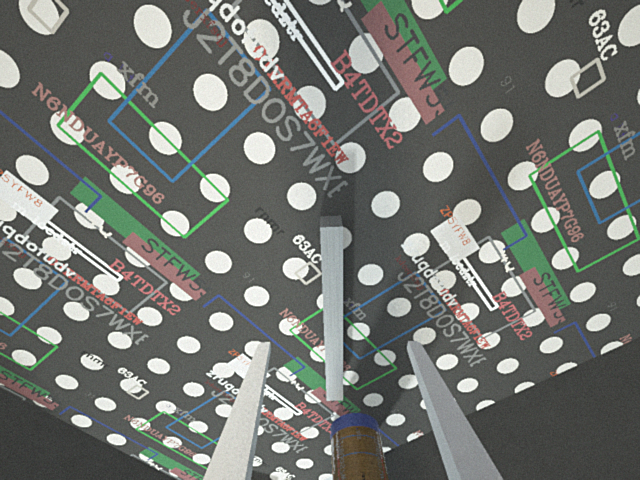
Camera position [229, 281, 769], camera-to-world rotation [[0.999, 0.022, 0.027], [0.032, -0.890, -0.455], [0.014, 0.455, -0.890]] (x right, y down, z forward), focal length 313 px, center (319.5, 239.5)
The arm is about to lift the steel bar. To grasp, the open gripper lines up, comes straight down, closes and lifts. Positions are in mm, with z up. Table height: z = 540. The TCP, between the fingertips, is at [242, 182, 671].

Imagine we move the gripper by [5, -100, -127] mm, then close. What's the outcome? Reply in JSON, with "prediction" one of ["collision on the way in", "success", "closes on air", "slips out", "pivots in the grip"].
{"prediction": "success"}
